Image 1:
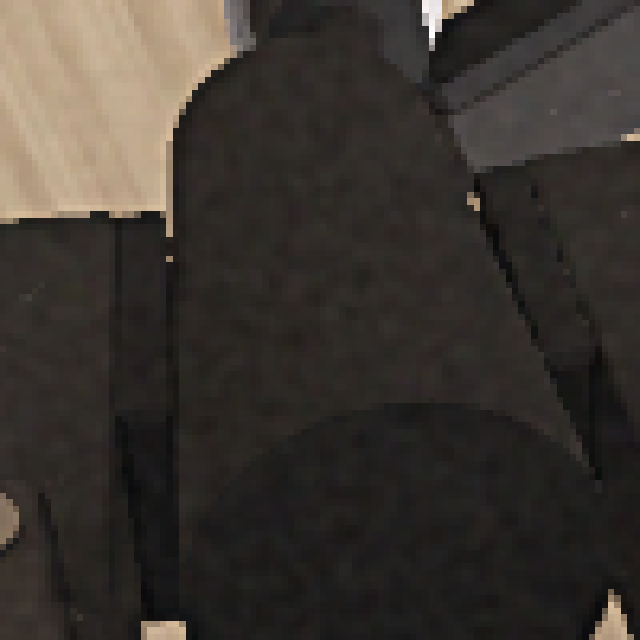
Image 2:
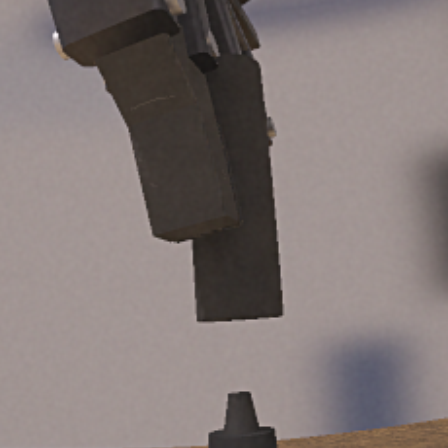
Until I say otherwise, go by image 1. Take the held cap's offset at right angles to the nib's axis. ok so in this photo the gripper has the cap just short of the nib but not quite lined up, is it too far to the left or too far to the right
too far to the left
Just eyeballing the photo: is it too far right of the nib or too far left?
It's too far left.
